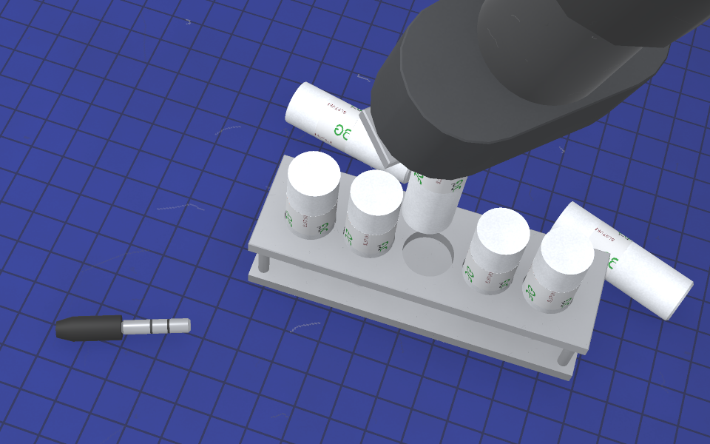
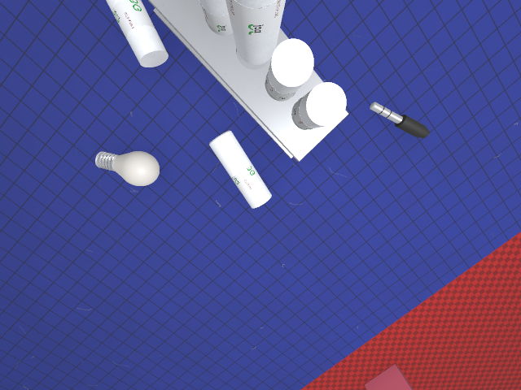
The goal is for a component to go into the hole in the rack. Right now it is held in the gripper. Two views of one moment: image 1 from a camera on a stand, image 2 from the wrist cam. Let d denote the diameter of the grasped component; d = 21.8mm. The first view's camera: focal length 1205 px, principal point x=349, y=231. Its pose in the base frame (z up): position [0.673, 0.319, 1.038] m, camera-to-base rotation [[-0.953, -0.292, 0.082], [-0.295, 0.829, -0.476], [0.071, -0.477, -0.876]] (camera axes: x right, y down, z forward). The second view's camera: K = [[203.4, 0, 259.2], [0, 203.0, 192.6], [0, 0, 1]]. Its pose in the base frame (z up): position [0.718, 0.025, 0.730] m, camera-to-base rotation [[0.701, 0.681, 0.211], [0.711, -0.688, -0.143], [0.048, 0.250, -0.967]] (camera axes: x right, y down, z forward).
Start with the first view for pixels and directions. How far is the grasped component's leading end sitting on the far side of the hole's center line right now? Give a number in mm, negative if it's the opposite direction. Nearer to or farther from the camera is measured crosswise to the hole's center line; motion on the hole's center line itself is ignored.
4.1
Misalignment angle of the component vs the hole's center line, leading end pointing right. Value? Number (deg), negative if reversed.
-1
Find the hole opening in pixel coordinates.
x=428, y=253
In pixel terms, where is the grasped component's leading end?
x=427, y=212
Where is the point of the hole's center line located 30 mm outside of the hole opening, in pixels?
x=437, y=219
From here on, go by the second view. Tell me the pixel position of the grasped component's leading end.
x=255, y=42
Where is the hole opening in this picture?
x=253, y=50
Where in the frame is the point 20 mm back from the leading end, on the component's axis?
x=255, y=21
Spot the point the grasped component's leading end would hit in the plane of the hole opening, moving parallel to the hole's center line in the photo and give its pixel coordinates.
x=254, y=61
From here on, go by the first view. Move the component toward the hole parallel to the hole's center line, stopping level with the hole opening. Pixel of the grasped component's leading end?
x=419, y=242
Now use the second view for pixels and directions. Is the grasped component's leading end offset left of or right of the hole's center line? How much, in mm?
1.2 mm right
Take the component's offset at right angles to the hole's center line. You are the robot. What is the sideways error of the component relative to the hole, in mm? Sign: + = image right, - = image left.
+1.2 mm
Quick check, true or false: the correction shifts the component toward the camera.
False
